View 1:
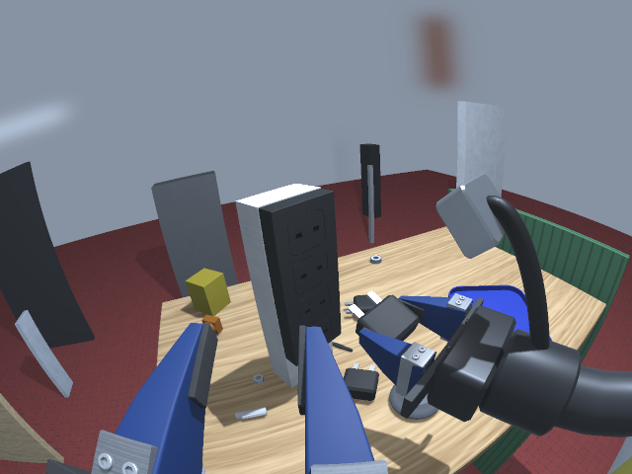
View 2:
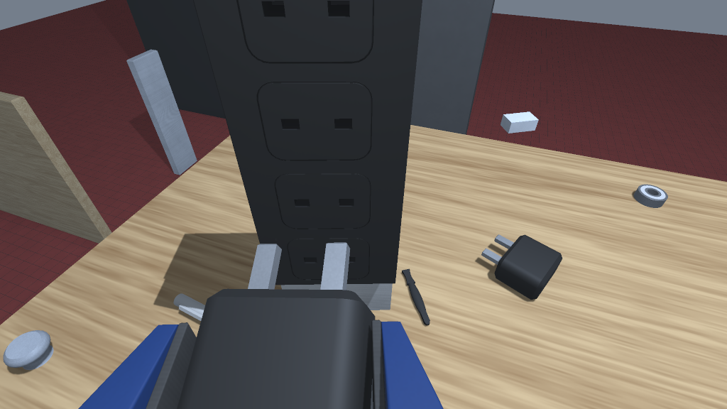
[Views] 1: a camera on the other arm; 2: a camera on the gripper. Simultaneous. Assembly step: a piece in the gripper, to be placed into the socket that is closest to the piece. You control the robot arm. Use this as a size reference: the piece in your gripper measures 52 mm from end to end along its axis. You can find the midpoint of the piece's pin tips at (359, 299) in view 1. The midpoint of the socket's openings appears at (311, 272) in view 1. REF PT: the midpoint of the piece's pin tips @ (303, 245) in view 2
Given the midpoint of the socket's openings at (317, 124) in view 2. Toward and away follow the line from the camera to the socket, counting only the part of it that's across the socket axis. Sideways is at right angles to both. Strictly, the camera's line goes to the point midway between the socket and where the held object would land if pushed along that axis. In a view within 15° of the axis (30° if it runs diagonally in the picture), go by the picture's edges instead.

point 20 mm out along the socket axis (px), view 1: (325, 278)
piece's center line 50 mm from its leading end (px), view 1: (400, 337)
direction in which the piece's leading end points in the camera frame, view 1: [-0.61, -0.55, 0.57]
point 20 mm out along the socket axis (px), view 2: (312, 151)
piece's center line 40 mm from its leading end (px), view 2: (280, 392)
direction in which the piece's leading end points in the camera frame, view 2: [0.07, -0.87, 0.48]
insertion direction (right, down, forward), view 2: [-0.02, -0.66, 0.75]
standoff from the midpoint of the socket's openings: 62 mm
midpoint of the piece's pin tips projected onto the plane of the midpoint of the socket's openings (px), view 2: (319, 137)
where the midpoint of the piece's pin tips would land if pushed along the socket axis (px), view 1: (312, 277)

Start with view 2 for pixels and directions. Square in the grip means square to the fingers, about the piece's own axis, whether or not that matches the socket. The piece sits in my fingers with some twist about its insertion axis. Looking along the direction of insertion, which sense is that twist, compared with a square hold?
Counterclockwise

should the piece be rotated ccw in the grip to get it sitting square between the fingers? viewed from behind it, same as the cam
no

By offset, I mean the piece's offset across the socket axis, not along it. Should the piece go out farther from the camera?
No

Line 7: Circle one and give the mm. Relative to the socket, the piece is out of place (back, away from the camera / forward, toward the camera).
Back, away from the camera, 6 mm

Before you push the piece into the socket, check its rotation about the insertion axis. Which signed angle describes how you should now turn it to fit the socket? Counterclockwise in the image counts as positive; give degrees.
-11°

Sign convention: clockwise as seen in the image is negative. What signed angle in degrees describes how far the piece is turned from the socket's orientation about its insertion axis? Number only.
11

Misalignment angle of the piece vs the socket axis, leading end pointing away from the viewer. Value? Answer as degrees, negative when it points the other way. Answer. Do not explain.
-20

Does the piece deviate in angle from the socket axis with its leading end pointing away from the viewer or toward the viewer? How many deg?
toward, 20°

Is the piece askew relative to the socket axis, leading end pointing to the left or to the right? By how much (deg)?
right, 1°

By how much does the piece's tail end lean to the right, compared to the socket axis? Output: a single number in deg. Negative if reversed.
-1

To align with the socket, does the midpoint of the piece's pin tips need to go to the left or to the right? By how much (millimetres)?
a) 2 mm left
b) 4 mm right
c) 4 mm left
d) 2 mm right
a

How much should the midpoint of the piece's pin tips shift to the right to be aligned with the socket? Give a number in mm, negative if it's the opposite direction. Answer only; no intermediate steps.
-2
